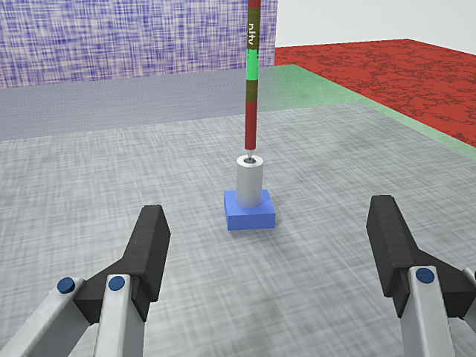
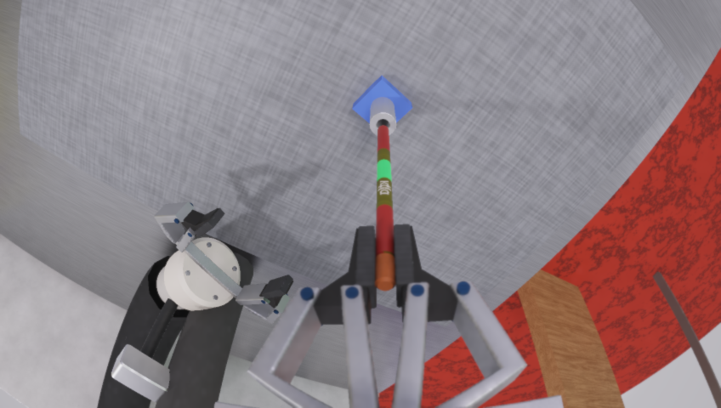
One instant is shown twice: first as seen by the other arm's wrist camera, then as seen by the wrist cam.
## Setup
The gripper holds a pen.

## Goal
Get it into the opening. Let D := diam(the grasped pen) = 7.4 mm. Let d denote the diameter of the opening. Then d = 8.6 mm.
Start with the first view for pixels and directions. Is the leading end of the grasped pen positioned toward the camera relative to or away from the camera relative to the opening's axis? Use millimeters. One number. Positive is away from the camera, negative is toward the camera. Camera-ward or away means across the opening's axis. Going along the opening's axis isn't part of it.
0.1
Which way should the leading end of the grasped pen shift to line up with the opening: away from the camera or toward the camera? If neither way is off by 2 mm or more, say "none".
none
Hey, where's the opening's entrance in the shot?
(250, 160)
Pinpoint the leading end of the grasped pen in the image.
(249, 160)
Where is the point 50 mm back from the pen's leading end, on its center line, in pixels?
(251, 86)
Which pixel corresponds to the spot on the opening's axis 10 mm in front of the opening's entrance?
(250, 146)
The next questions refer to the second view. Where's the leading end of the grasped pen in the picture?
(383, 125)
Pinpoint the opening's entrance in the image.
(383, 125)
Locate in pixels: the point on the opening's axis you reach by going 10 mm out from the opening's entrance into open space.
(383, 131)
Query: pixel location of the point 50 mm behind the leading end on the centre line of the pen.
(383, 160)
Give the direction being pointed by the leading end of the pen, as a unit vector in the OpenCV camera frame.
[0.05, -0.59, 0.80]
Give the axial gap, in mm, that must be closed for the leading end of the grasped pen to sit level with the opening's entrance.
0.2 mm
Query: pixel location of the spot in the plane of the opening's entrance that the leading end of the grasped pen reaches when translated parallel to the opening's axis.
(383, 124)
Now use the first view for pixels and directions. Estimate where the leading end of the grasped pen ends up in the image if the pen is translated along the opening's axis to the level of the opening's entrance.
(249, 160)
